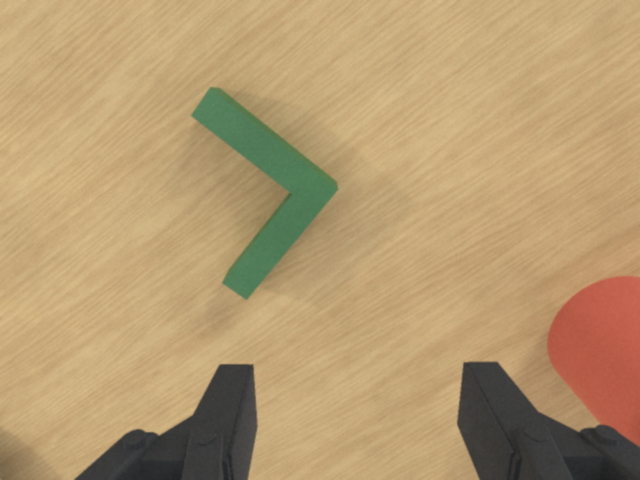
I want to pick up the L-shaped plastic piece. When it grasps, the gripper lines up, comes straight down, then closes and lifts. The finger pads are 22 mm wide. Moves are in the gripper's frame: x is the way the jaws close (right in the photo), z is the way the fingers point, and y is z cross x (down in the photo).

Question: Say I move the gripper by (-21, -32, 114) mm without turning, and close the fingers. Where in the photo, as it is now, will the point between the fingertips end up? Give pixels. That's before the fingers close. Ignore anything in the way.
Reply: (300, 196)

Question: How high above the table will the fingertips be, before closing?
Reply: 16 mm

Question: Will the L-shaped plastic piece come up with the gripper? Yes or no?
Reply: Yes

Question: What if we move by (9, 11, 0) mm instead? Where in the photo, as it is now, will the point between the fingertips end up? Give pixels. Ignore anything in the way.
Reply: (385, 426)

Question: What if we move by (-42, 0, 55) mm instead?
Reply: (243, 308)
